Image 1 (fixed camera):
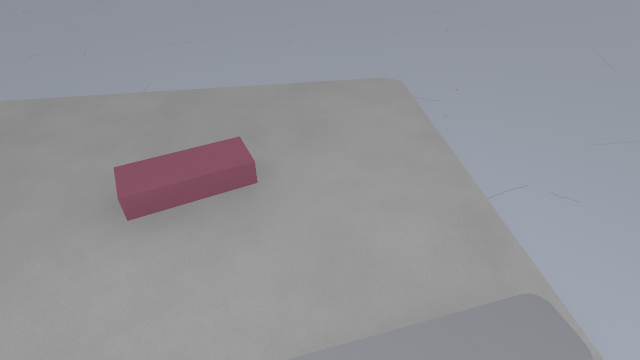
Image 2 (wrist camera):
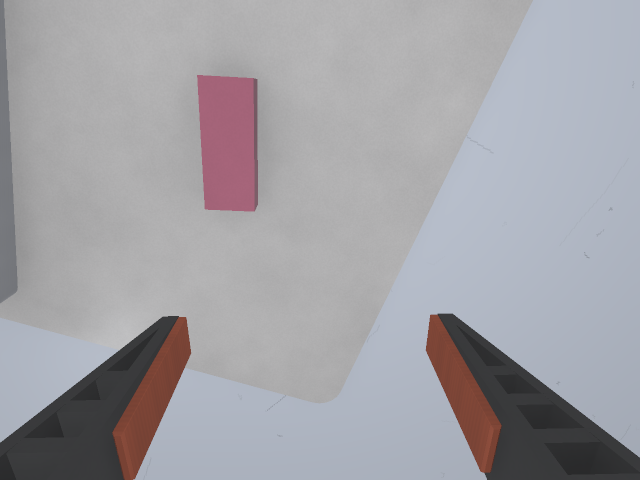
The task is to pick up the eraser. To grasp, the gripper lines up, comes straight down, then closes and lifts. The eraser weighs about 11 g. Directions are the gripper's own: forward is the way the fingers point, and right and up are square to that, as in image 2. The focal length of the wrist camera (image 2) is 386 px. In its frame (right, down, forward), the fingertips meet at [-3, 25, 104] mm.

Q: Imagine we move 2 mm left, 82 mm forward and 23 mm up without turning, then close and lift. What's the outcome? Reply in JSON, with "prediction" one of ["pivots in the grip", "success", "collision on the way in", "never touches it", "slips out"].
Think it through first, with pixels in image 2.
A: Open fingertips: [233, 183] and [376, 183]
Their height above the table: 5 mm
Way in: a finger hits the eraser at [228, 173].
Answer: {"prediction": "collision on the way in"}
